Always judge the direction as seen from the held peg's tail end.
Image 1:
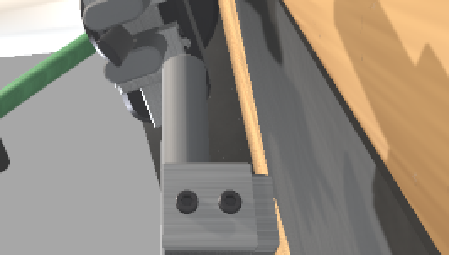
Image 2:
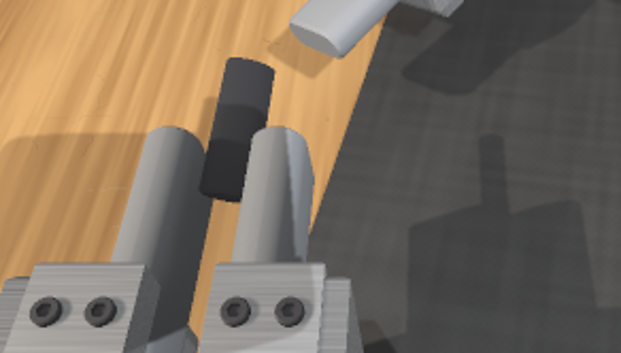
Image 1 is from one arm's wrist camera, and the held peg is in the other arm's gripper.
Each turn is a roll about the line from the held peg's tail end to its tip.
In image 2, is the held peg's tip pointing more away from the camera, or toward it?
Away

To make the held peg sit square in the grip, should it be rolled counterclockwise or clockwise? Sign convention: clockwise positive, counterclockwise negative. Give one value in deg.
-22

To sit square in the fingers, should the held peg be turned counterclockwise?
Yes

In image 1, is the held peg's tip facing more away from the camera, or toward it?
Toward
